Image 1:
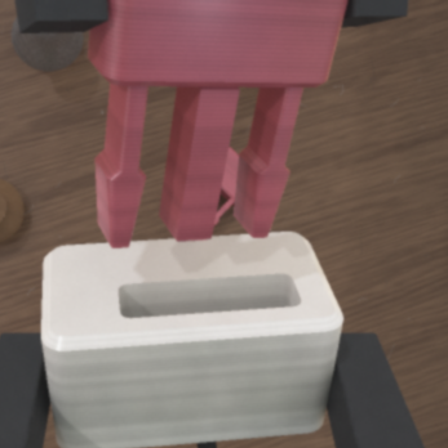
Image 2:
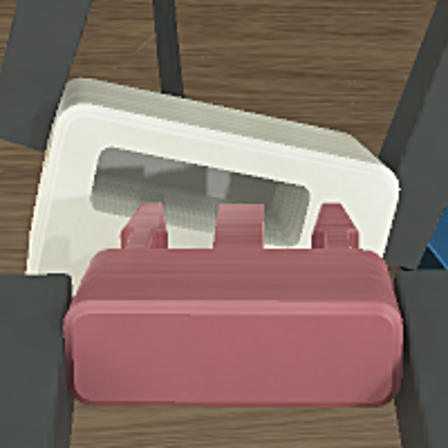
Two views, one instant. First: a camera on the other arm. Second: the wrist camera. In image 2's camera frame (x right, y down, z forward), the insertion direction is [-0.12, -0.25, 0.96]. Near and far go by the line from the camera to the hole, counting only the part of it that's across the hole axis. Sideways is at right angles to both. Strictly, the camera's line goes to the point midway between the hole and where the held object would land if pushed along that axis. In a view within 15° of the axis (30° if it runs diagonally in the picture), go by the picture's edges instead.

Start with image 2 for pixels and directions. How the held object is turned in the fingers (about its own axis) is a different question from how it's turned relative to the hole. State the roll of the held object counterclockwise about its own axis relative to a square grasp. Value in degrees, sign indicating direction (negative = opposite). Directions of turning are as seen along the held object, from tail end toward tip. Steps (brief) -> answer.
Across its tip, its midline runs from (141, 232) to (342, 232)
Square in the fingers, that would run from (141, 231) to (342, 233)
So it's rolled about 0°
Answer: 0
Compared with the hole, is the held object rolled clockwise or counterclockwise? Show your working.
Across its tip, its midline runs from (141, 232) to (342, 232)
Matched to the hole, that would run from (143, 209) to (339, 255)
So it's rolled about 14° counterclockwise
Answer: Counterclockwise
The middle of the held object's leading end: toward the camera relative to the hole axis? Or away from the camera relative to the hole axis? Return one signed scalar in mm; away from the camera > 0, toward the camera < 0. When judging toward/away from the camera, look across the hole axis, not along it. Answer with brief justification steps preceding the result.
Image 2: tip at (241, 232), hole at (201, 198)
Image 1: tip at (184, 229), hole at (208, 295)
Let g be the gap along the axis, d the offset away from image 2's camera, and s the offset to the right in image 2
s ≈ 3.0 mm
In image 2 it looks 5.8 mm out along the axis: 0.25 g + 0.97 d - 0.03 s = 5.8
In image 1 it looks 9.7 mm out along the axis: 0.79 g + 0.42 d - 0.45 s = 9.7
Solving: g = 12.5 mm, d = 2.9 mm
Answer: 2.9
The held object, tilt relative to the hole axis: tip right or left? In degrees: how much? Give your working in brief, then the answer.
Tip at (241, 232)
30 mm back along its center line: (235, 314)
If it were straight, that would be at (278, 308)
The difference has a component of 41.8 px left
At about 9.76 px/mm, that's 41.8 / 9.76 = 4.3 mm
Its tail end leans asin(4.3 / 30) = 8° that way, so its tip points right
Answer: Right, 8°
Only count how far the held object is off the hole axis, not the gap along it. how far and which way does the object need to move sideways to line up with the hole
3.0 mm left
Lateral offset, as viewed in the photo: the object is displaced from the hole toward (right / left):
Right
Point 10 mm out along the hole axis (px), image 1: (211, 243)
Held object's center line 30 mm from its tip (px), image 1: (217, 25)
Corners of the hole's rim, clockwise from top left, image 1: (117, 284), (290, 272), (303, 305), (120, 319)
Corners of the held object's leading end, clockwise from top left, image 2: (140, 202), (342, 202), (341, 262), (142, 261)
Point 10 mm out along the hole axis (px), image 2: (208, 217)
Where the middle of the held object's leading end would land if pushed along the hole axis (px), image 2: (229, 208)
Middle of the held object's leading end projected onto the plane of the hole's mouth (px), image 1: (183, 294)
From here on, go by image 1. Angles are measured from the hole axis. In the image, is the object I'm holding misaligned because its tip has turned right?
No
